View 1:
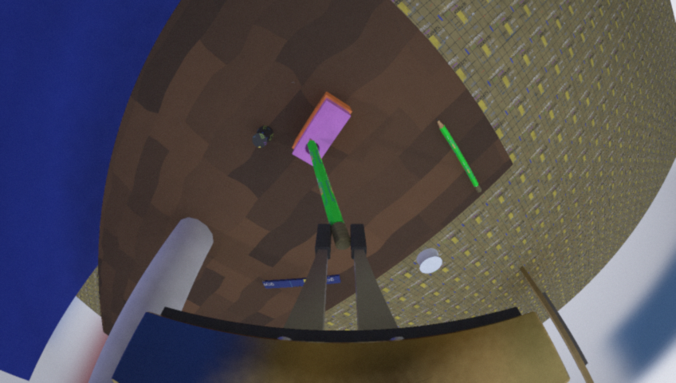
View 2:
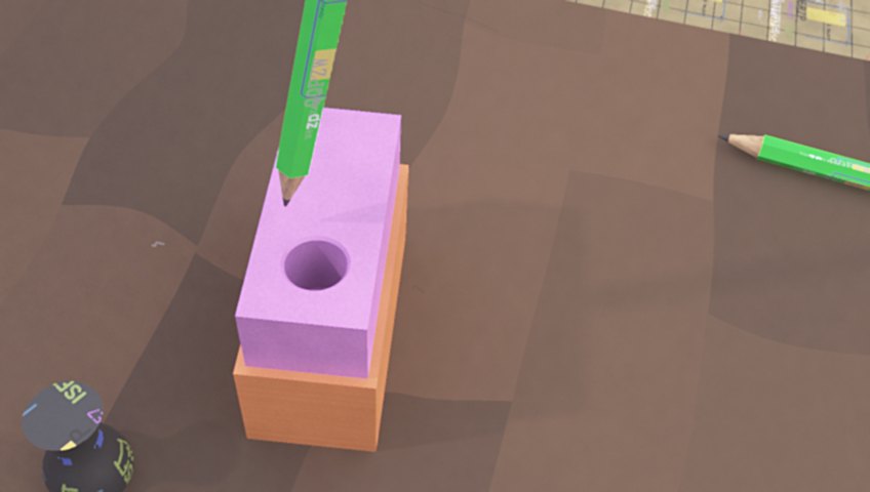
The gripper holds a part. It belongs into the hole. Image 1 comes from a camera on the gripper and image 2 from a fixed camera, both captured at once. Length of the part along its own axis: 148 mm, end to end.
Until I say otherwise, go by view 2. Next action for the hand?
Tilt the part's back end 11° to the left, pivoting on its leading end. Shift the part 5.8 mm to the right and 12.1 mm toward the viewer. Then guide it straight in.
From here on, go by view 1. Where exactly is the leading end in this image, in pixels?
[310, 138]
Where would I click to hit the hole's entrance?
[312, 148]
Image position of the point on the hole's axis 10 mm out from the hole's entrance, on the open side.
[311, 151]
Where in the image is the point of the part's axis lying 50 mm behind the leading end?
[316, 160]
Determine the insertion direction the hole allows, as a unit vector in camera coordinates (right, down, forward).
[-0.05, -0.47, 0.88]
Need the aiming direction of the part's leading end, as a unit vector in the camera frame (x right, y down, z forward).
[-0.22, -0.52, 0.82]
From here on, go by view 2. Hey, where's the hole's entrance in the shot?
[315, 263]
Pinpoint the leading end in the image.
[285, 205]
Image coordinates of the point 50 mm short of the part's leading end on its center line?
[318, 42]
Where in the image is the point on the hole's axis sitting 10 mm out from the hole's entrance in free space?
[313, 236]
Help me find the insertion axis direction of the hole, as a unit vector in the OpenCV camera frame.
[-0.05, 0.61, 0.79]
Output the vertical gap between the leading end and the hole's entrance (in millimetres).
7.4 mm
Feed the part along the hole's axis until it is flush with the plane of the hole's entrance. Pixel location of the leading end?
[287, 225]
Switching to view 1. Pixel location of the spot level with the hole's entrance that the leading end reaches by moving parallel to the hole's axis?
[310, 136]
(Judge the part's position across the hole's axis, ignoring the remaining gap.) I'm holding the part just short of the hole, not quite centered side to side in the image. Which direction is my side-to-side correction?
Rightward.
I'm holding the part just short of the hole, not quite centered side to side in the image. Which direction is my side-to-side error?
Leftward.
